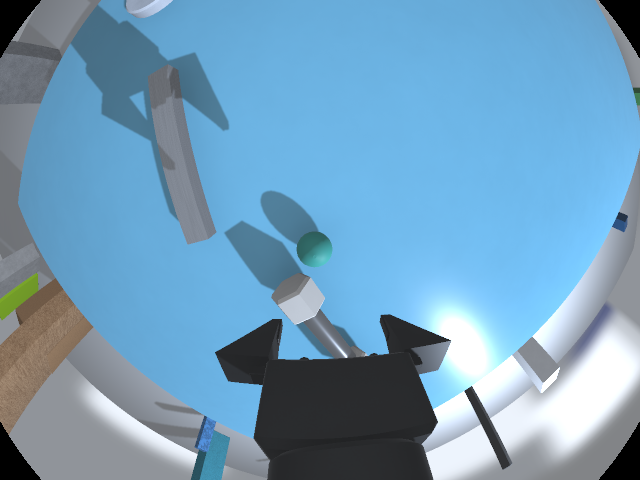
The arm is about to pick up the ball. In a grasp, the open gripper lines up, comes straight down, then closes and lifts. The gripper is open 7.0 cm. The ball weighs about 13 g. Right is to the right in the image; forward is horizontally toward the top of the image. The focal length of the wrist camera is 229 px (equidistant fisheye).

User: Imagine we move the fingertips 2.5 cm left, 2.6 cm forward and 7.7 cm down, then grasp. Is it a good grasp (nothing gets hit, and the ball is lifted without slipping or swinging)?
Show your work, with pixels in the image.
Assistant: Open fingertips: (264, 247) and (337, 245)
Their height above the table: 1.8 cm
Way in: clear.
The fingers overlap it by 1.6 cm from their tips.
Width at the pads: 3.3 cm
Once gripped, the pads press on it about 15° from head-on.
Weight: about 13 g
Center of mass: (314, 249), 0.4 cm horizontally from the middle of where it's gripped
The pads can hold that.
Answer: Yes.
